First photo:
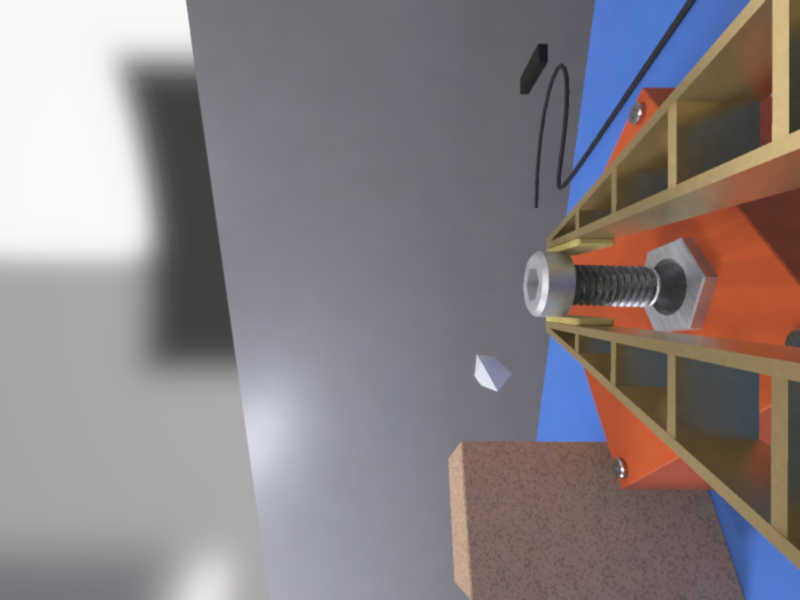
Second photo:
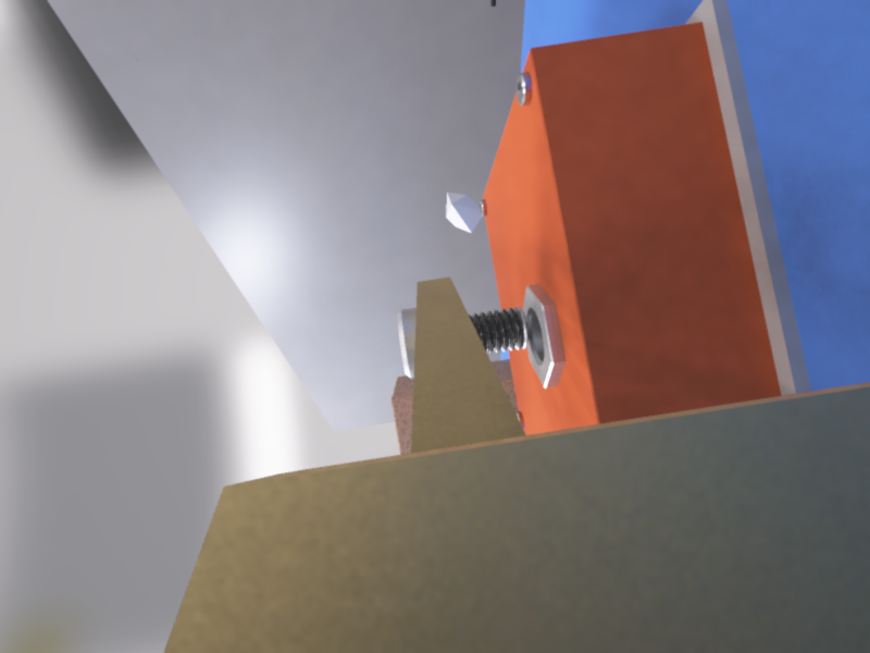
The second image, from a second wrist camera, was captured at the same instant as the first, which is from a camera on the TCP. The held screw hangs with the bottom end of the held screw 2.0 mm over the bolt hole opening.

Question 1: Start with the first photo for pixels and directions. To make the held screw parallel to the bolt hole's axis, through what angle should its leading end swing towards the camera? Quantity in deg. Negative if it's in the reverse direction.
0

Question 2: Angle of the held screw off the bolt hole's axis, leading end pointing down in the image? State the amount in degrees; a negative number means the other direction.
1

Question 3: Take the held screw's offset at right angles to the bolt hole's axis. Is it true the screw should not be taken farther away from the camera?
Yes

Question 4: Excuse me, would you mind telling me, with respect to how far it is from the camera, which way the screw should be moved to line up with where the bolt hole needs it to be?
Nearer the camera
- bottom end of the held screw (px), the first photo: [648, 286]
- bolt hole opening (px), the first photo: [666, 286]
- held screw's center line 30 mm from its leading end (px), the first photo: [542, 284]
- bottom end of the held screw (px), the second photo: [522, 327]
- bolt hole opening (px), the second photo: [535, 336]
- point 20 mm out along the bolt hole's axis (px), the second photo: [459, 348]
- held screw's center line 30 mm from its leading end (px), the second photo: [412, 343]
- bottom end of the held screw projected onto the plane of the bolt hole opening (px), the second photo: [530, 326]
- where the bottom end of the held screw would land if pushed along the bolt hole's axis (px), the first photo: [655, 286]

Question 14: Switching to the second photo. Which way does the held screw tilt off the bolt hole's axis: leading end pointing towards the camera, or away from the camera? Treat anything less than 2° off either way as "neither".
neither

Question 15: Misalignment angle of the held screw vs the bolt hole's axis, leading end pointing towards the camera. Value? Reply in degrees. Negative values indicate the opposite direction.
-1
